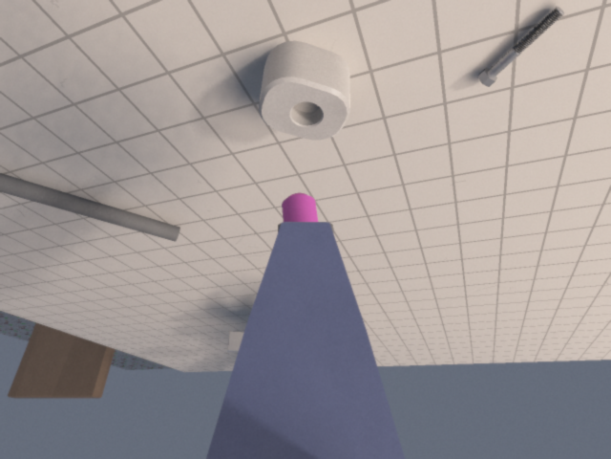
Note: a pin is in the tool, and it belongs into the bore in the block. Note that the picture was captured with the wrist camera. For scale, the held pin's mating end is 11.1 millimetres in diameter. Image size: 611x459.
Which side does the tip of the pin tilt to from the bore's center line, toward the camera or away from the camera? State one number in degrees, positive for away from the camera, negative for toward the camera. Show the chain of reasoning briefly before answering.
Tip at [298, 199]
10 mm back along its center line: [301, 225]
If it were straight, that would be at [296, 225]
The difference has a component of 0.3 px away from the camera
At about 1.62 px/mm, that's 0.3 / 1.62 = 0.2 mm
Its rear end leans asin(0.2 / 10) = 1° that way, so its tip points toward the camera
Final answer: -1
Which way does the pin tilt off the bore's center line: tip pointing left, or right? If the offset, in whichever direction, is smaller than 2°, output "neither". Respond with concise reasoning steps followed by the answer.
Tip at [298, 199]
10 mm back along its center line: [301, 225]
If it were straight, that would be at [296, 225]
The difference has a component of 4.9 px right
At about 3.17 px/mm, that's 4.9 / 3.17 = 1.5 mm
Its rear end leans asin(1.5 / 10) = 9° that way, so its tip points left
Final answer: Left
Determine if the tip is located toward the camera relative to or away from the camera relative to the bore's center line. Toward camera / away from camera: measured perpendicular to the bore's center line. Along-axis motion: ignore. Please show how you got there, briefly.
Tip at [298, 199], bore at [306, 115]
Gap along the axis ≈ 43.4 mm
Pushed straight in, it lands at [304, 105]
Its miss has a component of 9.4 px toward the camera
Scale that way ≈ 1.96 px/mm
Offset = 9.4 / 1.96 = 4.8 mm
Final answer: Toward
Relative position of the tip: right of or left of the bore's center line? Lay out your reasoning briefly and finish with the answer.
Tip at [298, 199], bore at [306, 115]
Gap along the axis ≈ 43.4 mm
Pushed straight in, it lands at [304, 105]
Its miss has a component of 2.8 px left
Scale that way ≈ 2.58 px/mm
Offset = 2.8 / 2.58 = 1.1 mm
Final answer: Left
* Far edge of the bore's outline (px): [305, 126]
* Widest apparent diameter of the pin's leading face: 22 px
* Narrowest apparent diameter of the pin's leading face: 12 px
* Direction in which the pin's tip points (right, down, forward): [-0.11, -0.87, 0.48]
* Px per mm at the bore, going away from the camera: 1.9
